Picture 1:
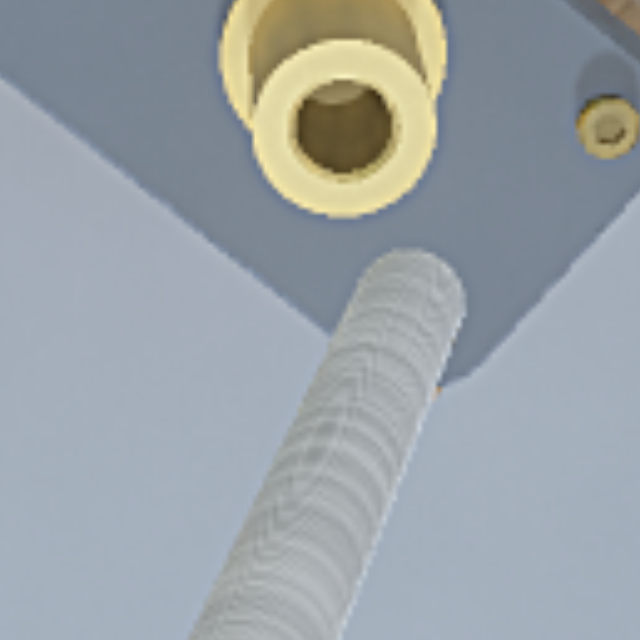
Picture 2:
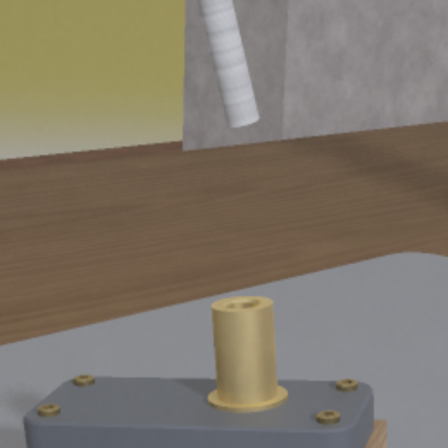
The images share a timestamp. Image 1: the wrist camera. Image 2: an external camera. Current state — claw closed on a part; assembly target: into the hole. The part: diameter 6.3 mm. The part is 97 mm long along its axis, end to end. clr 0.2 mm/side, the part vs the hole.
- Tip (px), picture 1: [410, 301]
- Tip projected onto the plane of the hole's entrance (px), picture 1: [379, 134]
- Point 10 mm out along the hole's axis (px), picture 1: [350, 171]
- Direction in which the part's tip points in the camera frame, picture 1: [0.24, -0.33, 0.91]
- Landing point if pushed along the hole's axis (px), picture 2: [253, 302]
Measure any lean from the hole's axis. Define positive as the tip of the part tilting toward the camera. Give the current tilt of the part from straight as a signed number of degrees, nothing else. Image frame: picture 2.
-5
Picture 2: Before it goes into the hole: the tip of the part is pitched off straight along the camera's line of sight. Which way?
Away from the lens
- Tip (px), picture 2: [243, 122]
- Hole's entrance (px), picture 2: [242, 303]
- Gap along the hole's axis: 34.7 mm
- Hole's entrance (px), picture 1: [344, 128]
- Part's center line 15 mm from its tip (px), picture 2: [223, 41]
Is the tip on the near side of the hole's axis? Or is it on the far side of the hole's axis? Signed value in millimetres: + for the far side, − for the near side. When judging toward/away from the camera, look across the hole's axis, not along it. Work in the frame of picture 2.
0.6
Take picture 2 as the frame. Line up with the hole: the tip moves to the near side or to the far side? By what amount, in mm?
0.6 mm to the near side
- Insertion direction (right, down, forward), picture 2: [0.06, 0.92, 0.39]
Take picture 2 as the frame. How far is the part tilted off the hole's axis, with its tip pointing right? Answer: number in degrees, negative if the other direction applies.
10
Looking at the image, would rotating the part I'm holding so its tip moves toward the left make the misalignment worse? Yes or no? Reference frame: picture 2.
No
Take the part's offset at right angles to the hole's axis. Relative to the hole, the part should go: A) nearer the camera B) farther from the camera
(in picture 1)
A
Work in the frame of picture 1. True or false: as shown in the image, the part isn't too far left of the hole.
True
